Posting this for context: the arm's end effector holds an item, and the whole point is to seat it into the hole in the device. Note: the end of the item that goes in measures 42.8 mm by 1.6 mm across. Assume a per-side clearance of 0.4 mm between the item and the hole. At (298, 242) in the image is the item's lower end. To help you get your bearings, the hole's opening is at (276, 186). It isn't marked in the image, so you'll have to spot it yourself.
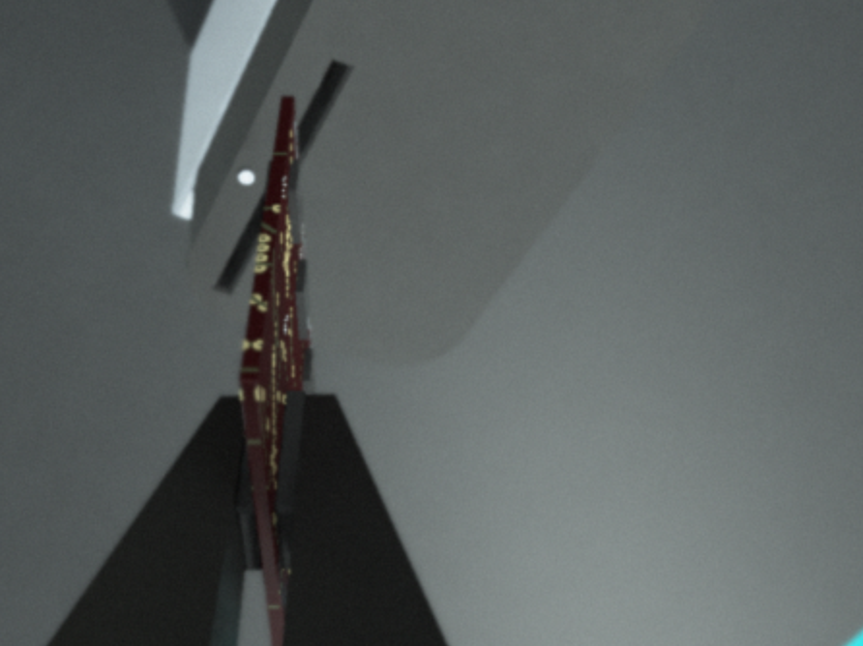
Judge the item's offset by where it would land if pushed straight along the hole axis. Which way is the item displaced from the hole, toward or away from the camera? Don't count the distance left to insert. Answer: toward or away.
toward

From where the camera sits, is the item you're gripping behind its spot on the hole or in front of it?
In front

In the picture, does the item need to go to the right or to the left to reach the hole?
It needs to go to the left.

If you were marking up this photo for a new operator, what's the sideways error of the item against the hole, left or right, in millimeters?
Right, 3 mm

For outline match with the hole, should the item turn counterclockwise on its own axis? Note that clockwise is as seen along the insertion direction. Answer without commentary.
no

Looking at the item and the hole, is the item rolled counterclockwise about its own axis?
yes

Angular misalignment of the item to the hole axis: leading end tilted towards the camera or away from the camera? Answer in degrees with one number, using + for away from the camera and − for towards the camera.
7

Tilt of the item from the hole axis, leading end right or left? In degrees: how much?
right, 3°

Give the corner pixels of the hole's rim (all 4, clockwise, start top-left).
(332, 61), (349, 67), (229, 291), (214, 287)

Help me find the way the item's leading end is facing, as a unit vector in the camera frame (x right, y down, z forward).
[0.00, -0.62, 0.79]

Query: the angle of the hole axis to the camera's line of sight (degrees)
38°

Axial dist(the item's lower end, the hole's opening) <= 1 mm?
no

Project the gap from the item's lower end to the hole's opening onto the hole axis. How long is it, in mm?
13 mm

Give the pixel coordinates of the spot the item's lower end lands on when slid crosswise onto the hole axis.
(275, 249)

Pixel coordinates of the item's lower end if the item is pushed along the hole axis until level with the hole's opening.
(298, 179)
